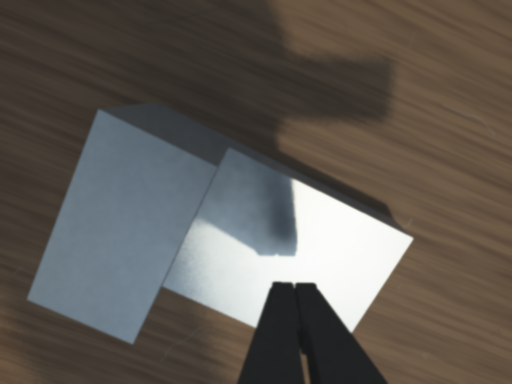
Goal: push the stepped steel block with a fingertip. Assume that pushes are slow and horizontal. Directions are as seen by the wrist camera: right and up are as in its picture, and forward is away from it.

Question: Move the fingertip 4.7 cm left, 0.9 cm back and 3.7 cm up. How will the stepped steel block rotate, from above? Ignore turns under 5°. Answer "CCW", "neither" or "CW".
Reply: CCW
